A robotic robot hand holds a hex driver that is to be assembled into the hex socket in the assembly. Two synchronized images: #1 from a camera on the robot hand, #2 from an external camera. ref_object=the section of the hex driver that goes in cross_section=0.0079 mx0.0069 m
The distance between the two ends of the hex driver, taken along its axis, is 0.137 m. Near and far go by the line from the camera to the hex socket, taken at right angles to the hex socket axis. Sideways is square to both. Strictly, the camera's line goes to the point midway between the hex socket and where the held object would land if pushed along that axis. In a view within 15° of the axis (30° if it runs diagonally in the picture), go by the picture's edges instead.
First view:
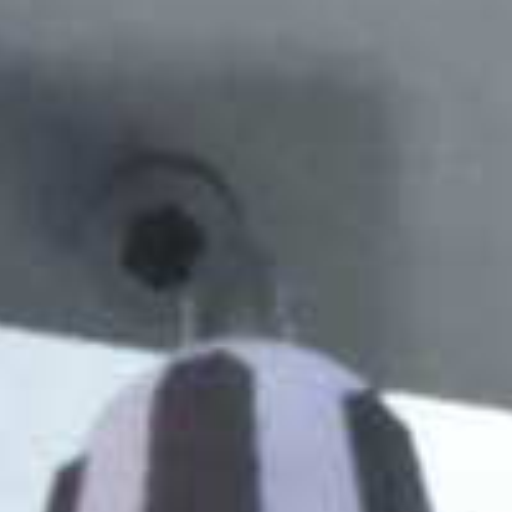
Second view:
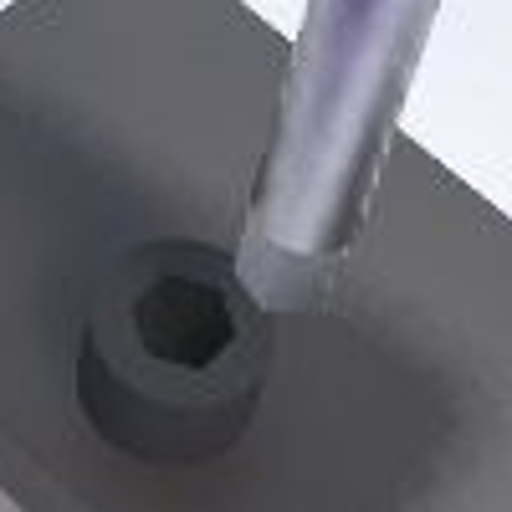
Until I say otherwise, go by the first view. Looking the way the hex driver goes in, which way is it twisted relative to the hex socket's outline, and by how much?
Counterclockwise, 17°
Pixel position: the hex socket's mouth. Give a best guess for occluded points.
(163, 248)
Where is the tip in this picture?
(235, 277)
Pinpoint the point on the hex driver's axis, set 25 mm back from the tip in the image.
(237, 344)
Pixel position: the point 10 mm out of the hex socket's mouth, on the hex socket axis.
(162, 270)
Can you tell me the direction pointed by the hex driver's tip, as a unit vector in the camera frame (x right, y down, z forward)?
[-0.05, -0.21, 0.98]
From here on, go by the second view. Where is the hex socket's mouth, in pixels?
(183, 321)
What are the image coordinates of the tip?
(285, 272)
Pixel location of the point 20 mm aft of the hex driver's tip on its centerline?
(331, 131)
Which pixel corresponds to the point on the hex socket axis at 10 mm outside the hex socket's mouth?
(200, 258)
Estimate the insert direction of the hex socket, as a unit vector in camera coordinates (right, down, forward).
[0.00, 0.62, 0.78]
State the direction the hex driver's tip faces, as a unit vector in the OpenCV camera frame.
[0.00, 0.62, 0.78]
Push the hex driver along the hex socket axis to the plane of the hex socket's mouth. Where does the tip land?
(256, 362)
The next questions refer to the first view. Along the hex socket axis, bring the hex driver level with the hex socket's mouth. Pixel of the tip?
(233, 244)
